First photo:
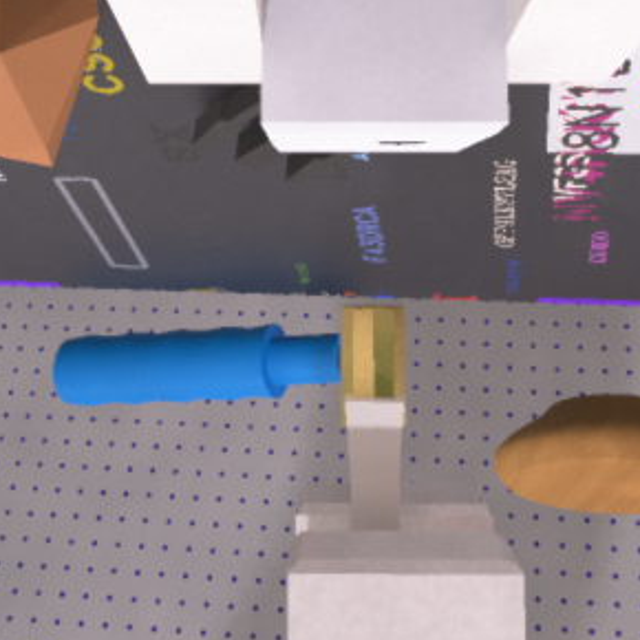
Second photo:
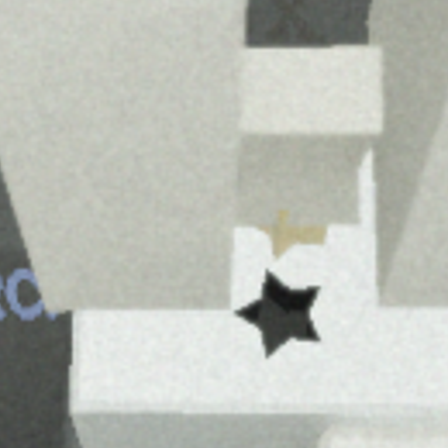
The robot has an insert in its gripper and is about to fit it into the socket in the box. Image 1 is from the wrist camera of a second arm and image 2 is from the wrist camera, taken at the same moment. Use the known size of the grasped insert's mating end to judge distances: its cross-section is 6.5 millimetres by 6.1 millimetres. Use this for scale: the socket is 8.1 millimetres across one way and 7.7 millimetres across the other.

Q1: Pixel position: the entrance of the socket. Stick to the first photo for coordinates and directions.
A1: (401, 143)
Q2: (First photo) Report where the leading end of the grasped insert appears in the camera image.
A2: (372, 306)
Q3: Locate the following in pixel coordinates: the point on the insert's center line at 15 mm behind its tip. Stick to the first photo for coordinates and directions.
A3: (374, 462)
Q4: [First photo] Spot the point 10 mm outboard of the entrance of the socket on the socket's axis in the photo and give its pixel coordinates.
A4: (402, 241)
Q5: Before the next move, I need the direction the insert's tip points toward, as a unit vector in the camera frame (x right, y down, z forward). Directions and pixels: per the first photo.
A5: [0.00, -0.98, 0.18]
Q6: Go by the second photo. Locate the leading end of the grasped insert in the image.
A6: (287, 222)
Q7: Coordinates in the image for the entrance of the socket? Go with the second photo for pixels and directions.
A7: (281, 313)
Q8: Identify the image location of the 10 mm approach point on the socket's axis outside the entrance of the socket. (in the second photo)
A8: (286, 283)
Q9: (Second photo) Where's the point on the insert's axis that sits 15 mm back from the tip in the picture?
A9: (296, 160)
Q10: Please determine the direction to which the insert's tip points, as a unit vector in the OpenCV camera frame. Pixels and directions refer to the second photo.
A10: [-0.02, 0.30, 0.95]
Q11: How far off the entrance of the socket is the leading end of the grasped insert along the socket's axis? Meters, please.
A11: 0.0164 m
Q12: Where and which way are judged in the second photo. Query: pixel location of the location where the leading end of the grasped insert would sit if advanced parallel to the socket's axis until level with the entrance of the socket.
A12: (279, 278)
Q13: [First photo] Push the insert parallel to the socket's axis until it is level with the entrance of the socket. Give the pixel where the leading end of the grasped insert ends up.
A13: (371, 143)
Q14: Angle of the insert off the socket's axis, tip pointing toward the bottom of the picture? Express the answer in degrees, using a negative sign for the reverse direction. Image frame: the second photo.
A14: 0.0
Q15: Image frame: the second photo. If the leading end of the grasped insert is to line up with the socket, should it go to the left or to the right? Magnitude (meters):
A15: 0.0001 m right
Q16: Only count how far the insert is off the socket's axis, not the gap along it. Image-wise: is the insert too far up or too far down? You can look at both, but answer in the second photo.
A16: Too far up
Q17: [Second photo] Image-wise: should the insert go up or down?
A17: Down
